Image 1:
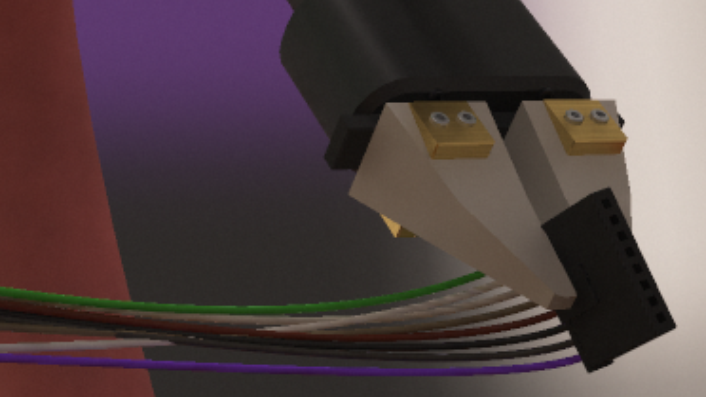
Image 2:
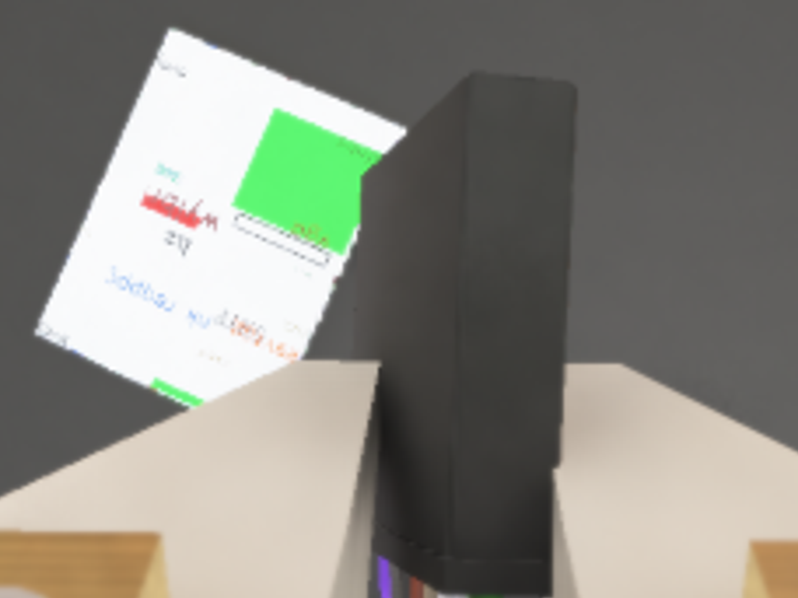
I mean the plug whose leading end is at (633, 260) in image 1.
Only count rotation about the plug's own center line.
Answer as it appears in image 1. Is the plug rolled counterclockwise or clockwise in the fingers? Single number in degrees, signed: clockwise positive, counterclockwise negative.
-13.7

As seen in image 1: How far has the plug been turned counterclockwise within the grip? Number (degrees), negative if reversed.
13.7

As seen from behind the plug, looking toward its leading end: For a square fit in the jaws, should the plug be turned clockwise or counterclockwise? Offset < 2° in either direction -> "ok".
Counterclockwise

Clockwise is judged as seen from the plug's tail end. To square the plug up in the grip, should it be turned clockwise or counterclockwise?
Counterclockwise
